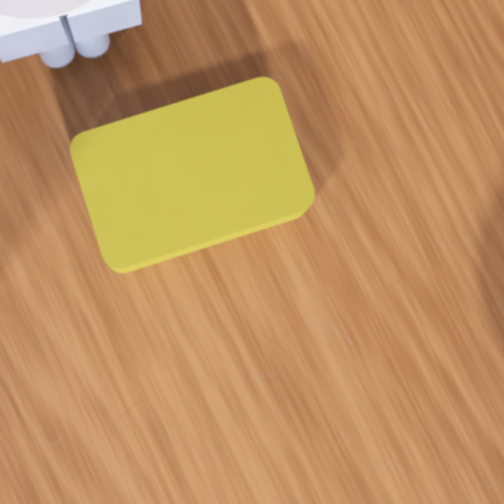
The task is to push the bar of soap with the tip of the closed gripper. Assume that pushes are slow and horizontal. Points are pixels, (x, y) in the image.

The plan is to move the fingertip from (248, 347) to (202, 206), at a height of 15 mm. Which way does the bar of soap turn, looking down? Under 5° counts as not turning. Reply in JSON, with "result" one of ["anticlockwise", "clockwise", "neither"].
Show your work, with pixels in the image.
In the image, it goes mostly up.
The center of mass is at (191, 176).
The push's line passes through the center of mass.
Pushing up, through the center of mass, slides it with almost no turn.
Answer: {"result": "neither"}
